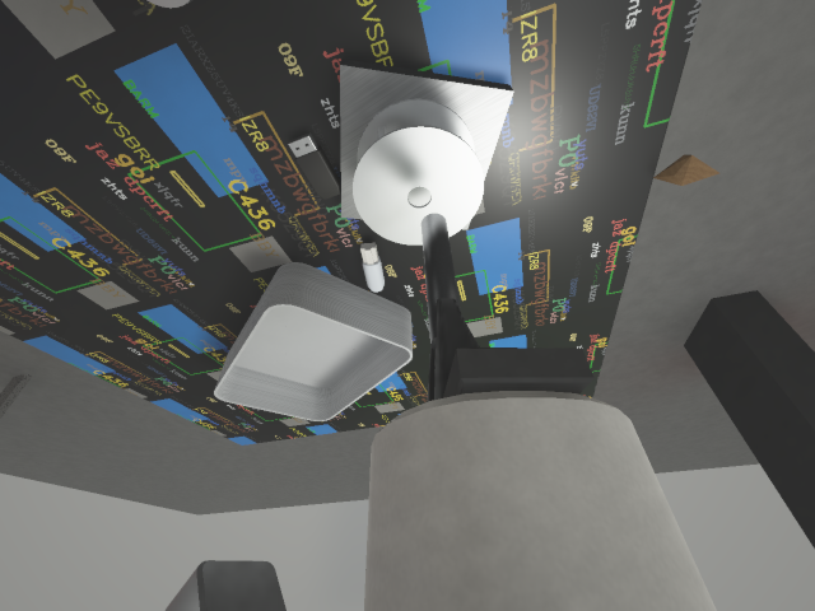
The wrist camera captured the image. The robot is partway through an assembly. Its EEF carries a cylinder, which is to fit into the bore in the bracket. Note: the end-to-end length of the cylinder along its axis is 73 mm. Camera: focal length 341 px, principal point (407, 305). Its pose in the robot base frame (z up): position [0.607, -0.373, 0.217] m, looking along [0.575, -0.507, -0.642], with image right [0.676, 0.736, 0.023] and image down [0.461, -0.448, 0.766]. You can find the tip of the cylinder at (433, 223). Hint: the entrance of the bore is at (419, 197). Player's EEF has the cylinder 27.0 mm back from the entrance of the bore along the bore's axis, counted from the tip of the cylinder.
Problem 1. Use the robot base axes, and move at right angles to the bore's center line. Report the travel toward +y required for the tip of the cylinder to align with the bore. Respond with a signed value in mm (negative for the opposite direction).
-5.8

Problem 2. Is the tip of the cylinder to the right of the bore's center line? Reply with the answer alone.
yes
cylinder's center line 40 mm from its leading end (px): (440, 280)

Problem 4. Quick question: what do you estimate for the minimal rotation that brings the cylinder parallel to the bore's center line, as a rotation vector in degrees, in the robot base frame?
[0, 0, 0]
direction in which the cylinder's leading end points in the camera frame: [-0.02, -0.77, 0.64]
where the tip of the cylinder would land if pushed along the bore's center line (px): (430, 194)

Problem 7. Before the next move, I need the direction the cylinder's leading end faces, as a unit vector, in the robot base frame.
[0.00, 0.00, -1.00]

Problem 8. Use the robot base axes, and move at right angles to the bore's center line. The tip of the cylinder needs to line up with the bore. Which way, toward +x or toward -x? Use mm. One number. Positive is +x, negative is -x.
-2.6

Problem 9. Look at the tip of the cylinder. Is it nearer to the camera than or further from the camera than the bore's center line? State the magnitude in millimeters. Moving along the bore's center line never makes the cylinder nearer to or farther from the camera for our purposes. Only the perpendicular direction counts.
nearer, 1.2 mm
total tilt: 0°
